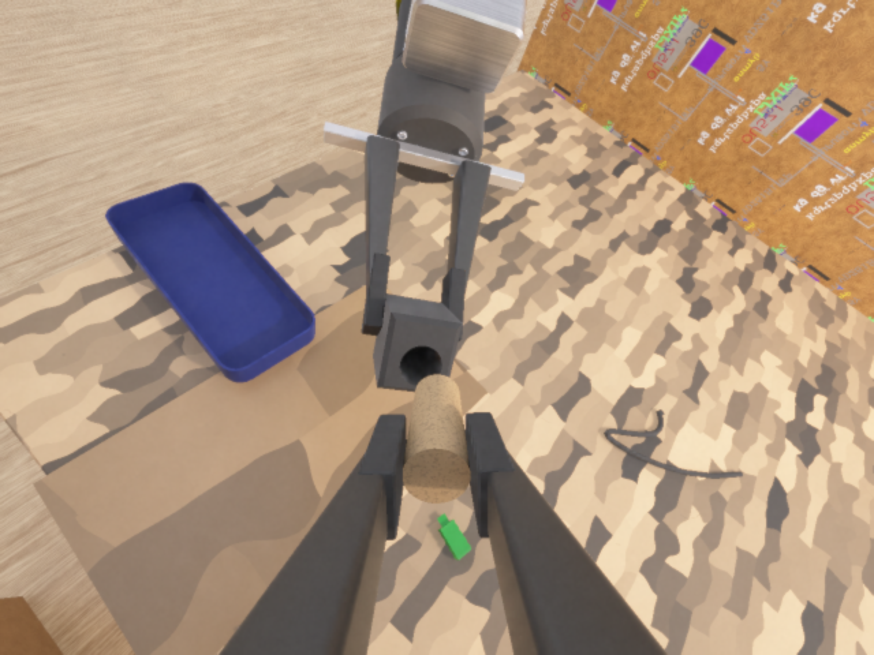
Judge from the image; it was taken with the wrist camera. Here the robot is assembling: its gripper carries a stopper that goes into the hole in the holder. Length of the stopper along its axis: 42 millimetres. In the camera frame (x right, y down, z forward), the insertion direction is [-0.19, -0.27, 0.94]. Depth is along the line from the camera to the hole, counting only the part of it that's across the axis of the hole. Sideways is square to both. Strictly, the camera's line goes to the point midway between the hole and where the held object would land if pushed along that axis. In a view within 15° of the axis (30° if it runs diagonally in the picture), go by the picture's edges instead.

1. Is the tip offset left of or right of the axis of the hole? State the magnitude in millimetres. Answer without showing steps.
Right, 1.3 mm
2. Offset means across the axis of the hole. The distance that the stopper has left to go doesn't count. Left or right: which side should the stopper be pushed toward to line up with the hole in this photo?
left
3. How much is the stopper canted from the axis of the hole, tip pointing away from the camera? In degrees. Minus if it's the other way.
-1
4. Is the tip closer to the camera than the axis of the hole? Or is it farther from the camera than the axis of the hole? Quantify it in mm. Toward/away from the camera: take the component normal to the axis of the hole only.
Farther, 2.4 mm
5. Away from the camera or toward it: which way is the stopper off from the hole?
away
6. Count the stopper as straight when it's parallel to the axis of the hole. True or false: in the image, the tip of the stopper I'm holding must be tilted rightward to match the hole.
False
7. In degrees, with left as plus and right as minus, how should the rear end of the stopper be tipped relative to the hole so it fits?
-13°
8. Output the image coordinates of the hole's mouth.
(421, 366)
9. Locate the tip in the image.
(437, 394)
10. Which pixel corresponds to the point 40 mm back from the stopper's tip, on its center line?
(436, 471)
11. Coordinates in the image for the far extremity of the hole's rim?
(429, 384)
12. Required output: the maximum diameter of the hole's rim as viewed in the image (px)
43 px
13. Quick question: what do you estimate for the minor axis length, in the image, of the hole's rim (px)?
39 px
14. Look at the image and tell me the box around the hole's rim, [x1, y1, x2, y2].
[399, 345, 442, 386]
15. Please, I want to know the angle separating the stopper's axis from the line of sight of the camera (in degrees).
31°
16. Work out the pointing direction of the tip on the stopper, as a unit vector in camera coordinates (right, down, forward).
[0.01, -0.37, 0.93]
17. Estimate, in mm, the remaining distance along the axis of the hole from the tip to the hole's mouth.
24.4 mm
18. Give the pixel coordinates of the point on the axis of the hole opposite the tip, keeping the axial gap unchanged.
(431, 390)
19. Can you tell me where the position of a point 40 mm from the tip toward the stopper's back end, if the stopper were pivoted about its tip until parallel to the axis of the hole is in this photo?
(466, 457)
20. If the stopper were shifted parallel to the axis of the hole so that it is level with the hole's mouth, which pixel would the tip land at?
(426, 369)
